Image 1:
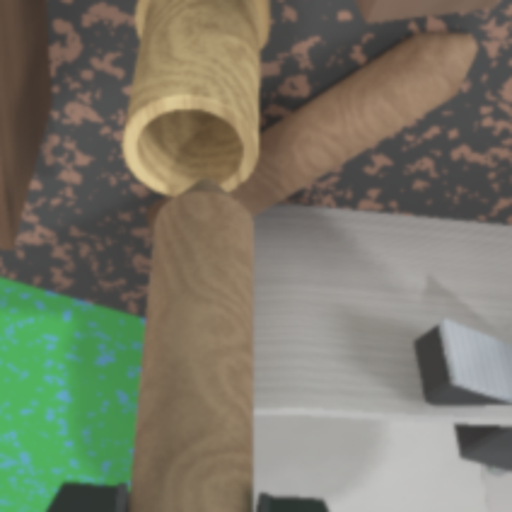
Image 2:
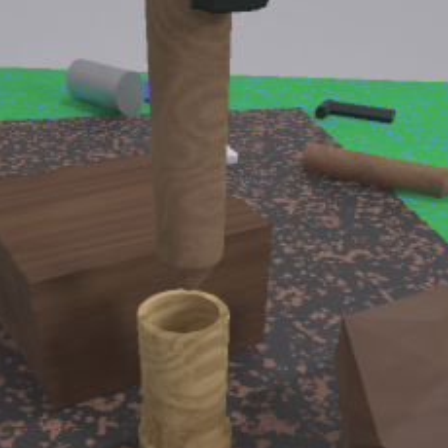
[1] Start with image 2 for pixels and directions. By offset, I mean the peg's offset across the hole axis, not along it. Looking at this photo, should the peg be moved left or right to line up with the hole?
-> It should be moved left.

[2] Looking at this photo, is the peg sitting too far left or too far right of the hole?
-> It's sitting too far right.

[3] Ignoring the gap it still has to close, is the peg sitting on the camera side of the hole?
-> Yes

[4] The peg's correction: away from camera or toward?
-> Away from the camera.

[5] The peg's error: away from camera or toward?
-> Toward the camera.
